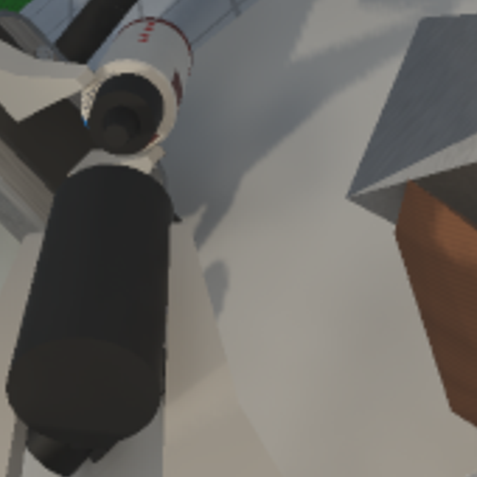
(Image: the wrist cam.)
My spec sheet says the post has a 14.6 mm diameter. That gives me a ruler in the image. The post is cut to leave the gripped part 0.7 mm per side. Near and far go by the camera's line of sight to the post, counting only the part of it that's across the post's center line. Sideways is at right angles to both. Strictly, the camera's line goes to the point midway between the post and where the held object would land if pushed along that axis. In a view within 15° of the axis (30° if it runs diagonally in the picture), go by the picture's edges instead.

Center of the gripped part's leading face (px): (113, 212)
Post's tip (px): (115, 135)
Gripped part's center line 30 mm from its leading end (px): (89, 356)
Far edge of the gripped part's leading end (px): (93, 256)
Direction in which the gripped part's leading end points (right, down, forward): [-0.01, -0.51, 0.86]
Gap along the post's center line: 29.3 mm
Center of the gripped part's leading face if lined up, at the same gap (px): (88, 195)
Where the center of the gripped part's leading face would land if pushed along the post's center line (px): (136, 150)
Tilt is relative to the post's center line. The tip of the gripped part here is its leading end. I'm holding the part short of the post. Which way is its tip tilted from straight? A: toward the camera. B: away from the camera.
A
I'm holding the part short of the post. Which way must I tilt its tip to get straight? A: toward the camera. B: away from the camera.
B
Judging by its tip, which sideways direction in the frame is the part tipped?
Left
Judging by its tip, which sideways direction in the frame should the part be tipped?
Right
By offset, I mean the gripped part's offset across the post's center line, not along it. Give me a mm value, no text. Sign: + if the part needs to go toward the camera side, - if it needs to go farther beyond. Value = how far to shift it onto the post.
1.2
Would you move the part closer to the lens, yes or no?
Yes
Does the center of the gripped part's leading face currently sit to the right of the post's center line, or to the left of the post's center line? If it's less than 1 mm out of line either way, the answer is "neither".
Right
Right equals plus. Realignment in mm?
-4.5 mm
